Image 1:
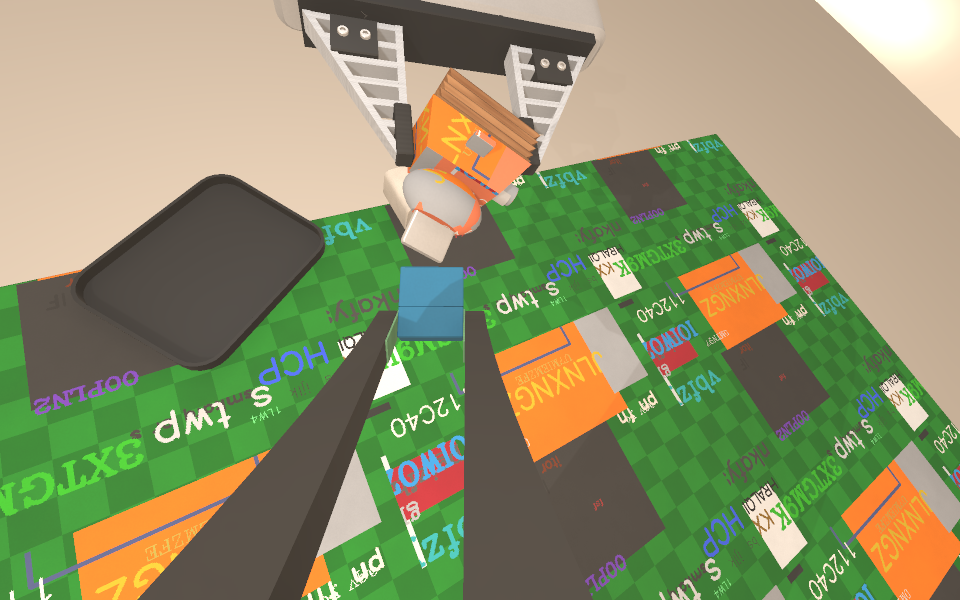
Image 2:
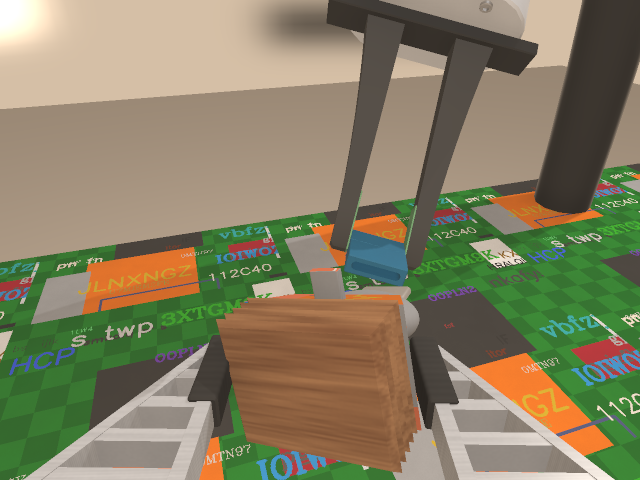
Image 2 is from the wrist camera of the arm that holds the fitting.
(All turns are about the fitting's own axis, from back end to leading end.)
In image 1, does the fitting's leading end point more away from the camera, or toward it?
Toward

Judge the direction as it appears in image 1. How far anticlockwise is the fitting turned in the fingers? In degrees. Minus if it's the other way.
-12

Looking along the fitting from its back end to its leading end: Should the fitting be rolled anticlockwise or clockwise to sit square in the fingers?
Clockwise

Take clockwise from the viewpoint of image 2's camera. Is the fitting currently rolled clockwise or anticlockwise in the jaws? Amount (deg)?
Anticlockwise, 12°
